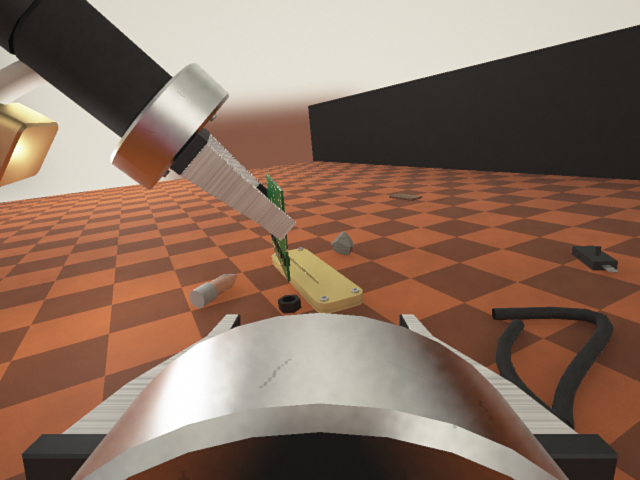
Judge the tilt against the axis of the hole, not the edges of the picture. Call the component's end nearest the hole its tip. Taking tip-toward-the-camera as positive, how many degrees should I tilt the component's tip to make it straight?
3.3 degrees
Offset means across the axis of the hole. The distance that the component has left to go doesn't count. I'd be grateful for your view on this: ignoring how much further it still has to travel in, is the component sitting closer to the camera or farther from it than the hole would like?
closer
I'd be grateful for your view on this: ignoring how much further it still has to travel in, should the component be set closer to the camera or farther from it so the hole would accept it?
farther
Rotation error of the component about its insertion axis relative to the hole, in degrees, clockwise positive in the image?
+7.6
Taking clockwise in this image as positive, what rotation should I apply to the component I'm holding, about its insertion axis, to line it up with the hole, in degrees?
-7.6°
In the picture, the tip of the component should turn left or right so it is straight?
right
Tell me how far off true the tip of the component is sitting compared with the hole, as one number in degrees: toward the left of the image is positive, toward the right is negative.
2.2°
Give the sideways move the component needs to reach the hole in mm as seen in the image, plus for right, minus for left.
+15 mm
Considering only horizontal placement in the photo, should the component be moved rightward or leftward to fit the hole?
It should be moved rightward.
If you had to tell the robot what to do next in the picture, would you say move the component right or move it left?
I'd say move it right.
